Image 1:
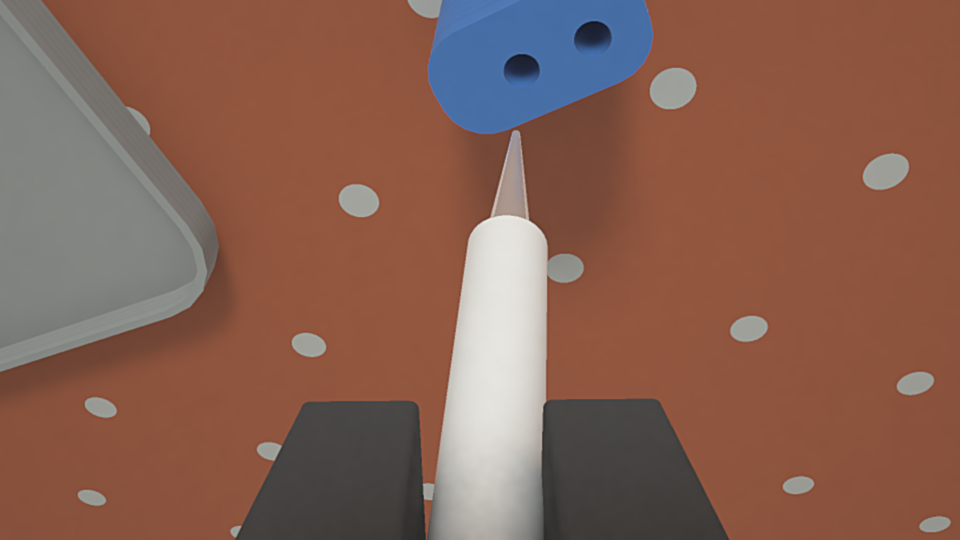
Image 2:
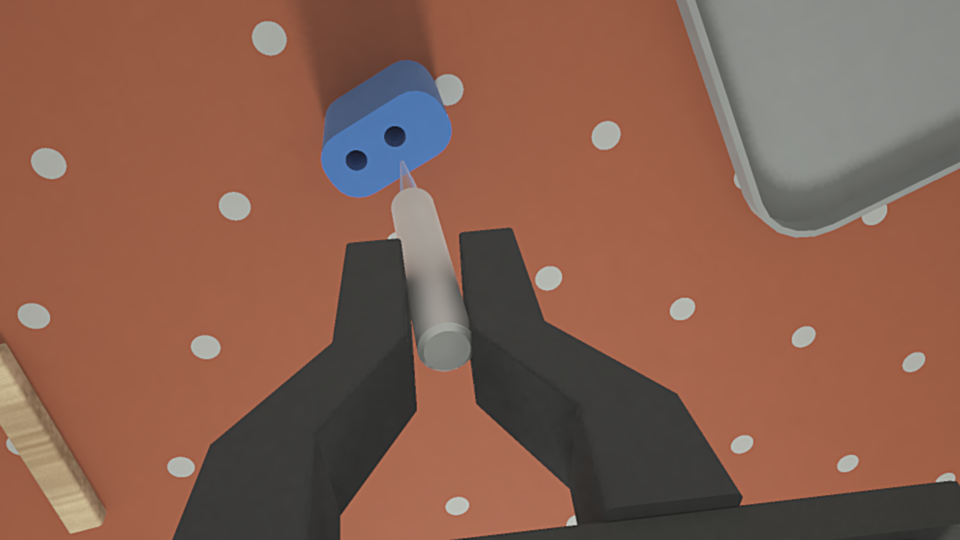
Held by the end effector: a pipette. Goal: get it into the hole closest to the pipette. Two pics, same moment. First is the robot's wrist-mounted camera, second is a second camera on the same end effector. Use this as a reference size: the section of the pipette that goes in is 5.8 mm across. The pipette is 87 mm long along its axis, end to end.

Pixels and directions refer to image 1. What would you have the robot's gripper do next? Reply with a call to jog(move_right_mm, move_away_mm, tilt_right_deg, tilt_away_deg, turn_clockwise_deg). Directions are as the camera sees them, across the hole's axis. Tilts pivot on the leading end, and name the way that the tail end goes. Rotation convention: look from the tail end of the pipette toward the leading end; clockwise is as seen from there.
jog(0.7, 0.3, 2, 1, 0)
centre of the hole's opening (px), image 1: [521, 70]
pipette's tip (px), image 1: [516, 133]
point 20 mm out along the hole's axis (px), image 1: [521, 130]
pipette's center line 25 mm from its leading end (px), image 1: [508, 231]
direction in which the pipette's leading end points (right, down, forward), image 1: [0.07, -0.63, 0.77]
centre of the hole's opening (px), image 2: [395, 136]
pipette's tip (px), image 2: [402, 162]
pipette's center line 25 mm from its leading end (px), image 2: [411, 201]
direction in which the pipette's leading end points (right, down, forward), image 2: [-0.17, -0.48, 0.86]
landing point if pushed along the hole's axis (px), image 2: [397, 137]
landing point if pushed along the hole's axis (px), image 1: [517, 69]
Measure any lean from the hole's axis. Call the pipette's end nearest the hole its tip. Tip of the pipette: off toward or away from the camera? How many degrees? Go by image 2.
Toward, 2°
